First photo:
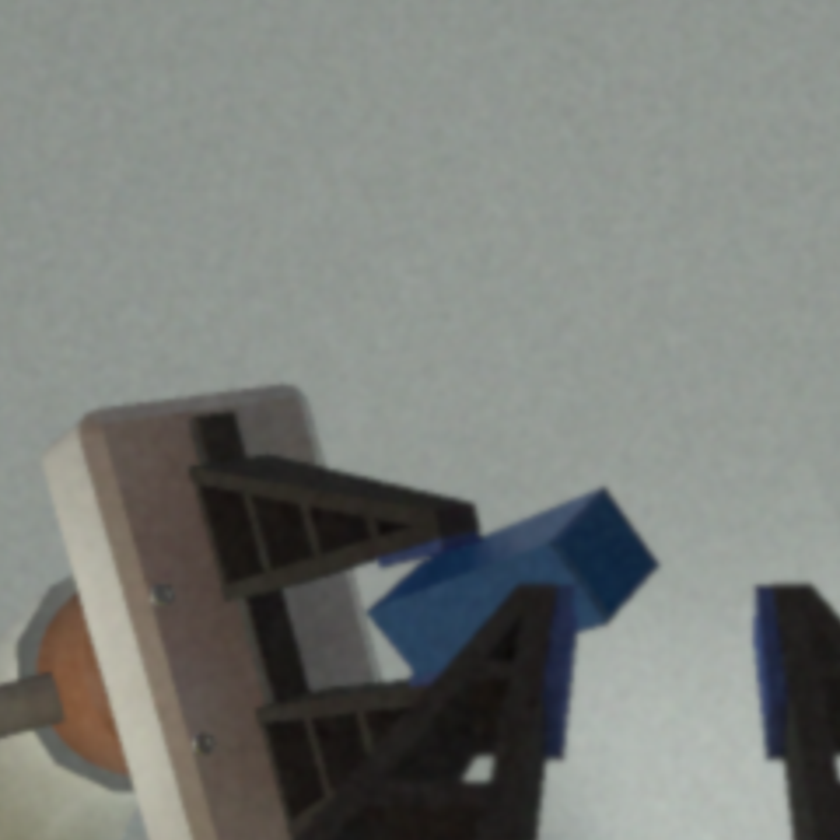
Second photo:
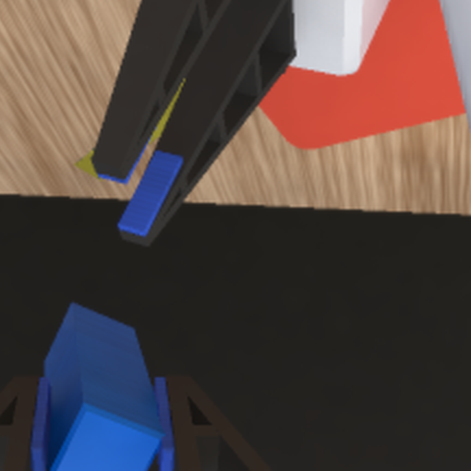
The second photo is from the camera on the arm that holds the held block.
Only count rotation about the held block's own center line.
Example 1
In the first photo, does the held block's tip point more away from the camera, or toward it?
toward
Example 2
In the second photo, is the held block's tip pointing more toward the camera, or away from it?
away
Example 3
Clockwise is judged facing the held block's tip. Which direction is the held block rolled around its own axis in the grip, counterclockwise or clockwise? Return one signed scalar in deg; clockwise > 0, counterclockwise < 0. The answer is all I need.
-25
